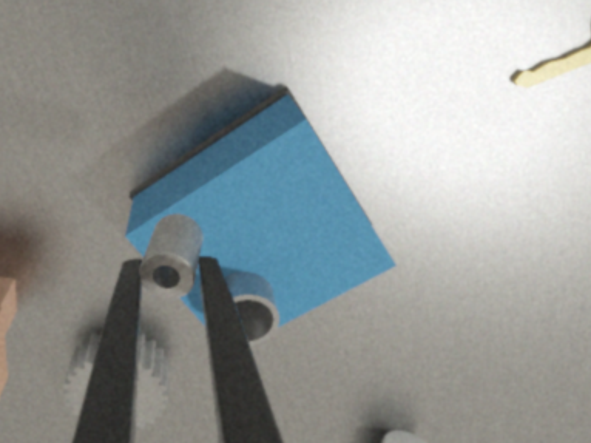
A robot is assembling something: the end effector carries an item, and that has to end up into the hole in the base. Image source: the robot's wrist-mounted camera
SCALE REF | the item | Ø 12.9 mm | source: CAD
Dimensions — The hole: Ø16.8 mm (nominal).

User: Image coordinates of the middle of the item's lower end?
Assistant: (178, 235)

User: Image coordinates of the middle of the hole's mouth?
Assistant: (246, 321)

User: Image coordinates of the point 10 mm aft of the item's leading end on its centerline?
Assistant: (172, 256)

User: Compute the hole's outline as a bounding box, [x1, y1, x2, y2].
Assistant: [219, 299, 273, 341]

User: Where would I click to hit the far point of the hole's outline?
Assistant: (247, 341)

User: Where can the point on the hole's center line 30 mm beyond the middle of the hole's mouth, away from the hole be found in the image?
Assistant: (258, 396)

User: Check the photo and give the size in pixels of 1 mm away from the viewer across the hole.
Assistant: 2.5

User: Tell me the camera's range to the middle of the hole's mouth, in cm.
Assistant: 16.0 cm

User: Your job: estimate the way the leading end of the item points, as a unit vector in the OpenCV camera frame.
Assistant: [0.14, -0.47, 0.87]

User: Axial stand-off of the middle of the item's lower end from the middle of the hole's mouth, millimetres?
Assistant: 10.8 mm

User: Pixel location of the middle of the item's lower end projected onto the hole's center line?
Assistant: (250, 345)

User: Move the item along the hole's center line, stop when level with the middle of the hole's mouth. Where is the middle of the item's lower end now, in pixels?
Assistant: (178, 216)

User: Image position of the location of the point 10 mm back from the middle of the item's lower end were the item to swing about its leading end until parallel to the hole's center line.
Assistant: (177, 256)

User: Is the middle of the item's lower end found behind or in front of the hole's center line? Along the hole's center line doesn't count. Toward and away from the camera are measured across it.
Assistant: in front

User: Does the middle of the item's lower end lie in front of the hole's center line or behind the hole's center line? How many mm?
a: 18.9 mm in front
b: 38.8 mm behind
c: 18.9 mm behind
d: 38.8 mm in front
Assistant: d

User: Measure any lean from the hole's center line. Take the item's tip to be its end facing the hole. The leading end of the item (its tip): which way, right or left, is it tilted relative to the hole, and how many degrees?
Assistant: Right, 7°

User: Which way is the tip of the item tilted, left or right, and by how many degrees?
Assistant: Right, 7 degrees

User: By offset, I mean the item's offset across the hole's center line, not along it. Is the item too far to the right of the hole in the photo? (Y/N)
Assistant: N
